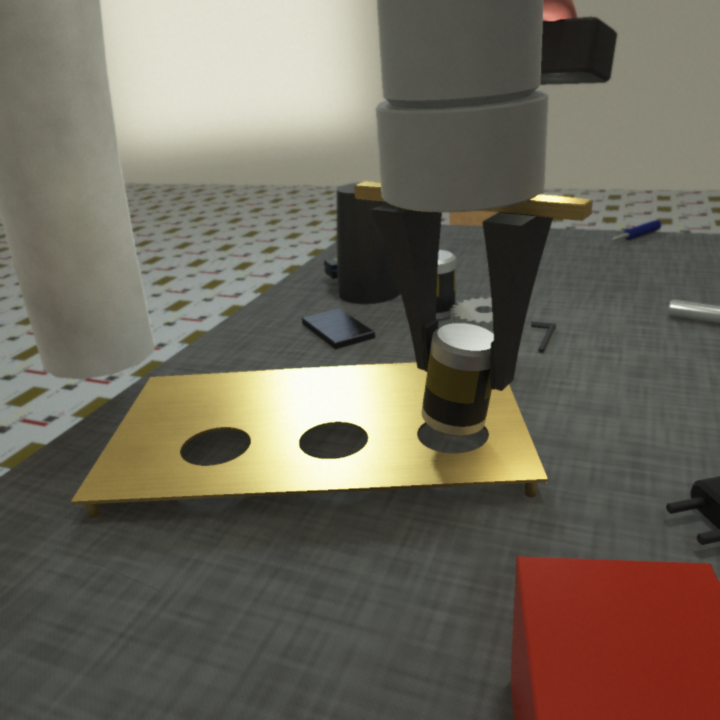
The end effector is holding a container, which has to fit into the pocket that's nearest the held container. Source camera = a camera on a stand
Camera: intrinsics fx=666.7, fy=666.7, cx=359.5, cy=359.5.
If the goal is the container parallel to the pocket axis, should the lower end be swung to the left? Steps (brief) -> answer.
Lower end at x=452, y=420
30 mm back along its center line: x=462, y=365
If it were straight, that would be at x=452, y=363
The difference has a component of 9.9 px to the right
At about 2.23 px/mm, that's 9.9 / 2.23 = 4.4 mm
Its tail end leans asin(4.4 / 30) = 8° that way, so its lower end points to the left
Final answer: No
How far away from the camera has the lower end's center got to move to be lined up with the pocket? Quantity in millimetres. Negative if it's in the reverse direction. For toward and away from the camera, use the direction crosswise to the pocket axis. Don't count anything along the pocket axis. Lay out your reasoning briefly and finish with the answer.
Lower end at x=452, y=420, pocket at x=452, y=433
Gap along the axis ≈ 8.2 mm
Pushed straight in, it lands at x=452, y=434
Its miss has a component of 1.4 px nearer to the camera
Scale that way ≈ 1.12 px/mm
Offset = 1.4 / 1.12 = 1.2 mm
Final answer: 1.2
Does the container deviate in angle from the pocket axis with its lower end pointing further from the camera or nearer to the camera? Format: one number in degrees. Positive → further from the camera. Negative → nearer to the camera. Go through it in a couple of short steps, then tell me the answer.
Lower end at x=452, y=420
30 mm back along its center line: x=462, y=365
If it were straight, that would be at x=452, y=363
The difference has a component of 1.2 px nearer to the camera
At about 0.98 px/mm, that's 1.2 / 0.98 = 1.2 mm
Its tail end leans asin(1.2 / 30) = 2° that way, so its lower end points further from the camera
Final answer: 2
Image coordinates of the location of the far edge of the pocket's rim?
x=452, y=415
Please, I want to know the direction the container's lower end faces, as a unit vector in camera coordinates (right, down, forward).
[-0.08, 0.87, 0.48]
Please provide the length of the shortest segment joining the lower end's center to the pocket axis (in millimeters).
1.2
